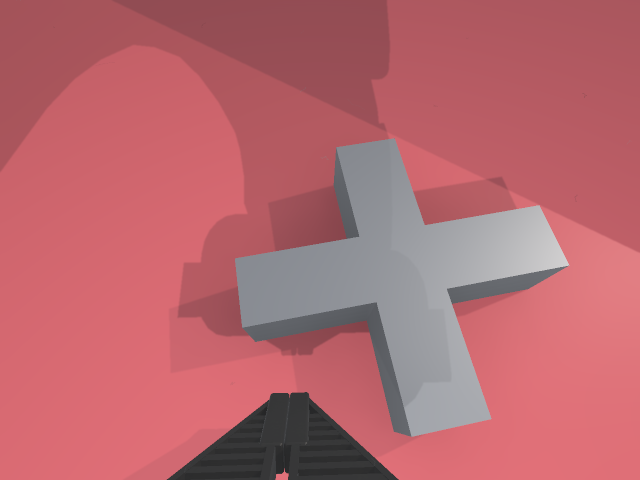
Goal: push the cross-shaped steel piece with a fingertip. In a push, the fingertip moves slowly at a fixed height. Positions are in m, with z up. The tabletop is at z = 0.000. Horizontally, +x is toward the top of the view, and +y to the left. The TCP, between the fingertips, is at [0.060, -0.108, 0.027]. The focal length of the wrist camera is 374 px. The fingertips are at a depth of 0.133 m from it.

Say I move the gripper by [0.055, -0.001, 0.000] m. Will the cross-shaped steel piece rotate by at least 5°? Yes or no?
Yes

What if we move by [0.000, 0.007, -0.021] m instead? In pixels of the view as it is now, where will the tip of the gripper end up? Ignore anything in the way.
[276, 405]
